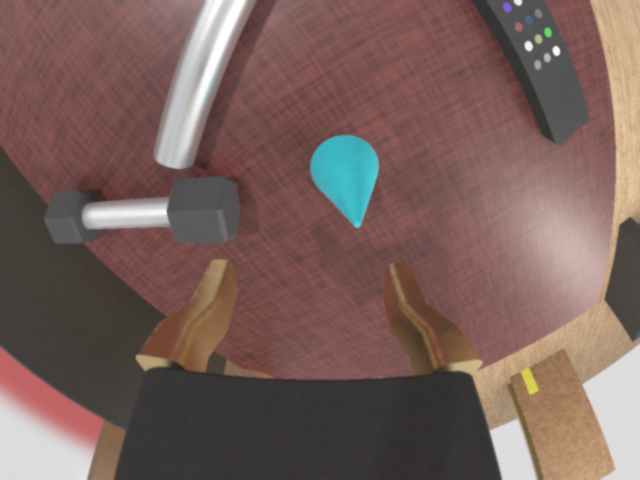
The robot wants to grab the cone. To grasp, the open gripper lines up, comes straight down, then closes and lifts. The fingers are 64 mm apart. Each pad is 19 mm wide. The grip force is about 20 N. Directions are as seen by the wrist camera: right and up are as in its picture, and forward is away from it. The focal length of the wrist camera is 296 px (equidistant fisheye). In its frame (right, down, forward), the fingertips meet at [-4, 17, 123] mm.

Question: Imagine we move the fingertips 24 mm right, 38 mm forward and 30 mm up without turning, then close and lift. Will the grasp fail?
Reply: No.

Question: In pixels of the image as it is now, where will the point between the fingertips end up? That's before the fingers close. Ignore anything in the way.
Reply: [355, 215]

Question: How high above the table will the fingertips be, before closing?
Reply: 72 mm

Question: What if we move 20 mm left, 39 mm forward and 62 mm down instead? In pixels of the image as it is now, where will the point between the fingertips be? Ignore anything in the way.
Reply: [279, 373]

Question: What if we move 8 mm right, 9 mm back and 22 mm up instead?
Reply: [330, 227]

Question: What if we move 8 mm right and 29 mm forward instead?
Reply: [327, 272]

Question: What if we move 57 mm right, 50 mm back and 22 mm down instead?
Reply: [495, 367]
